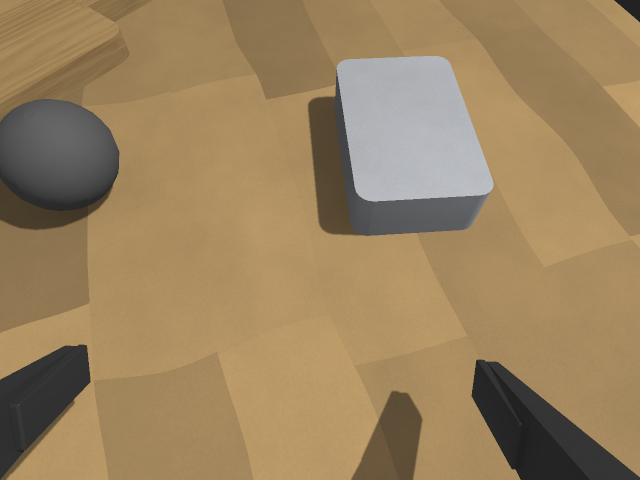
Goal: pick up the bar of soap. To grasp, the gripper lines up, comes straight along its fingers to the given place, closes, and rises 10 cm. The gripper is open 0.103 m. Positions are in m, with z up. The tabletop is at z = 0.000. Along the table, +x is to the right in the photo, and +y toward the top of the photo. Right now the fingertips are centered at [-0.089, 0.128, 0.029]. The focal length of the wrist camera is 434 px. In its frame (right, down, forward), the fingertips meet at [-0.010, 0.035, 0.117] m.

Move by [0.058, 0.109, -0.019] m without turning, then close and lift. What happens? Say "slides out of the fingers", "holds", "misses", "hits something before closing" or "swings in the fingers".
holds
